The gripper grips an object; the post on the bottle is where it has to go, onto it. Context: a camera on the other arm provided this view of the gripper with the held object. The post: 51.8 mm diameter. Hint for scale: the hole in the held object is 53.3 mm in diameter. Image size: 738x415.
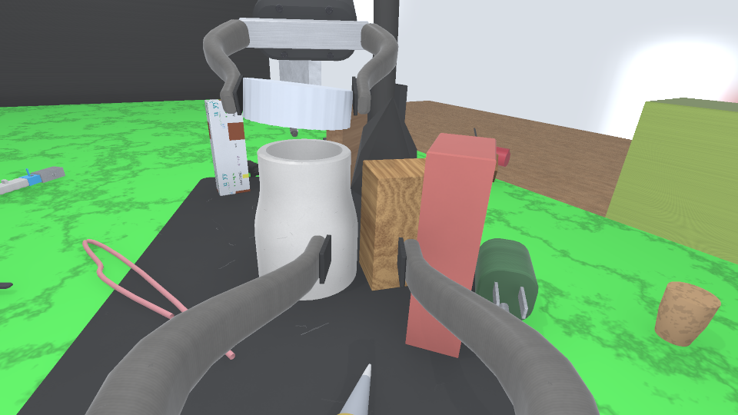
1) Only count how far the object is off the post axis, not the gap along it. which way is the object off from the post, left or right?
left
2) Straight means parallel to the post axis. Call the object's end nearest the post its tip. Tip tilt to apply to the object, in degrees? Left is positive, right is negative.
-5°
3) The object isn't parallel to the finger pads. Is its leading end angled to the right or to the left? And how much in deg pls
left, 6°
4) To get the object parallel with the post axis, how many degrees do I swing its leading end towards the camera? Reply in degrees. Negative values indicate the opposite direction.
-4
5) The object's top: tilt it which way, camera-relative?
Toward the camera.
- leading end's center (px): (298, 121)
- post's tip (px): (304, 149)
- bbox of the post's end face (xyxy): [259, 138, 348, 162]
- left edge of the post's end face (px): (259, 149)
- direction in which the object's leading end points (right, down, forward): [-0.12, 0.94, 0.33]
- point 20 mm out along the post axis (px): (303, 113)
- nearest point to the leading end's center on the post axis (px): (304, 121)
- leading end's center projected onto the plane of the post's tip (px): (299, 148)
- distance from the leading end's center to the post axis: 3.4 mm
